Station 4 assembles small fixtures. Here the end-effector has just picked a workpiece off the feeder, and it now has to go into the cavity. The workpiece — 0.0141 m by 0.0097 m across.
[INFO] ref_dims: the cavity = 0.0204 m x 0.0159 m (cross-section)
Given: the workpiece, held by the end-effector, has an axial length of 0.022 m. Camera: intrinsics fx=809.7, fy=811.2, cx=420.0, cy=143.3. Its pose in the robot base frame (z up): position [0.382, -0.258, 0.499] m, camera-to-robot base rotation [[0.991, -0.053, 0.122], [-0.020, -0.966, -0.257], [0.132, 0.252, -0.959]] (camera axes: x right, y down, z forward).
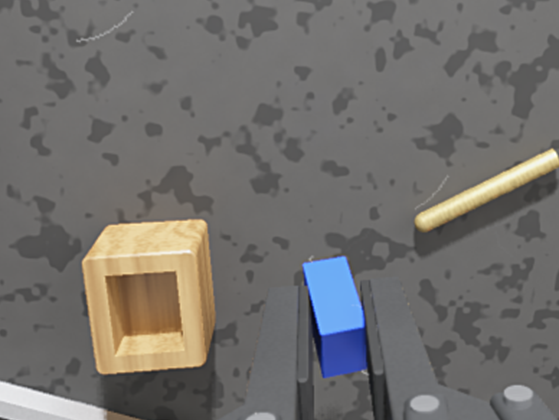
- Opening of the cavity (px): x=145, y=313
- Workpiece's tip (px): x=324, y=281
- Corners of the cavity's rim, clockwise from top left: x=104, y=275, x=176, y=270, x=184, y=350, x=115, y=356
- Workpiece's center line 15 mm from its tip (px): x=338, y=329
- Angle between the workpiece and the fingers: 22°
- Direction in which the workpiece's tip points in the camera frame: [-0.28, -0.56, 0.78]
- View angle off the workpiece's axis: 46°
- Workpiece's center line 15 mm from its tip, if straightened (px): x=326, y=310
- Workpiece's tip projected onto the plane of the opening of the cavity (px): x=324, y=276
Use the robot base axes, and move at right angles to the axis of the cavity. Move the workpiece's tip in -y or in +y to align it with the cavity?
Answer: -y
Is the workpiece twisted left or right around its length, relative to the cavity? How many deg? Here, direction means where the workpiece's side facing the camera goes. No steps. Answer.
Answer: Left, 1°
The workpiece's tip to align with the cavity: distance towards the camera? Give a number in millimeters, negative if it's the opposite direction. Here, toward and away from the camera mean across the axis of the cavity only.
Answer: -17
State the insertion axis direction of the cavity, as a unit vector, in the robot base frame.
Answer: [0.00, 0.00, -1.00]
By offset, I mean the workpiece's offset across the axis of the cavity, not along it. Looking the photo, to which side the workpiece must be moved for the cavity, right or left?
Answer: Left
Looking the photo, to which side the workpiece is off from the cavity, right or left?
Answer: Right
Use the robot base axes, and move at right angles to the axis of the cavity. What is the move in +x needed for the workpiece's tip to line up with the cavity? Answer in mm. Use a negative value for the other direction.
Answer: -42
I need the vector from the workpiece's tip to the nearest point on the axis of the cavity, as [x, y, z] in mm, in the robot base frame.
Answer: [-41.8, -6.2, 0.0]
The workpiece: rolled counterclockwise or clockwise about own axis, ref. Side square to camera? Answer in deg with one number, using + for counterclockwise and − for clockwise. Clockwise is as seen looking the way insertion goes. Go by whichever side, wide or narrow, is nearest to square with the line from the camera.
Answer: -9
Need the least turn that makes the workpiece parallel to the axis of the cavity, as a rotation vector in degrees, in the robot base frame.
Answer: [-20, -9, 0]
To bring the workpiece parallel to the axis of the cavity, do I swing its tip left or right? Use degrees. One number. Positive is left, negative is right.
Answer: -14
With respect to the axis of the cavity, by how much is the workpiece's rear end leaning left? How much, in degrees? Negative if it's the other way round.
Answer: -14
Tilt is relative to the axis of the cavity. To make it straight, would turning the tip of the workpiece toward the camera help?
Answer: No
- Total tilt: 22°
